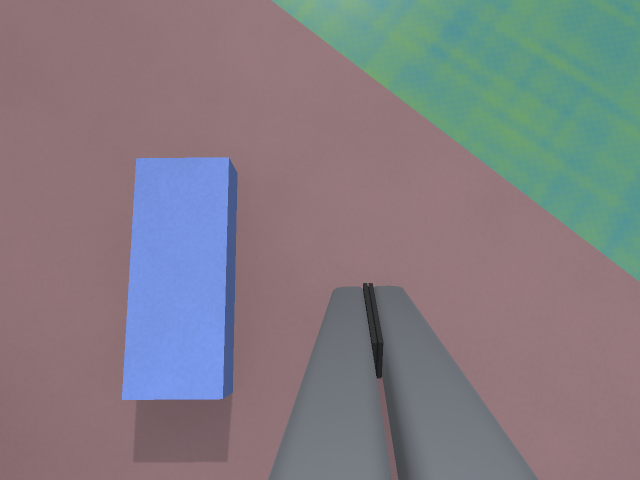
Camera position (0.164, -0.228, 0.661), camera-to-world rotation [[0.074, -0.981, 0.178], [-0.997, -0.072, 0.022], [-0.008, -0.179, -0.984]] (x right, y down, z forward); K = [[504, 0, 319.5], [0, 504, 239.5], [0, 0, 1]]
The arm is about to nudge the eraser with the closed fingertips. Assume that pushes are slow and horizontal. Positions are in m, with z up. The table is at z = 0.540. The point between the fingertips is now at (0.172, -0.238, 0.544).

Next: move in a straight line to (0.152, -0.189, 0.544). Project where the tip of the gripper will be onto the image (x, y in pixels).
(144, 371)

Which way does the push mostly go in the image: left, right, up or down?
left

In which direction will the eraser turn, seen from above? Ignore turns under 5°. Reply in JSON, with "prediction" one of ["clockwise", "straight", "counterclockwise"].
{"prediction": "clockwise"}
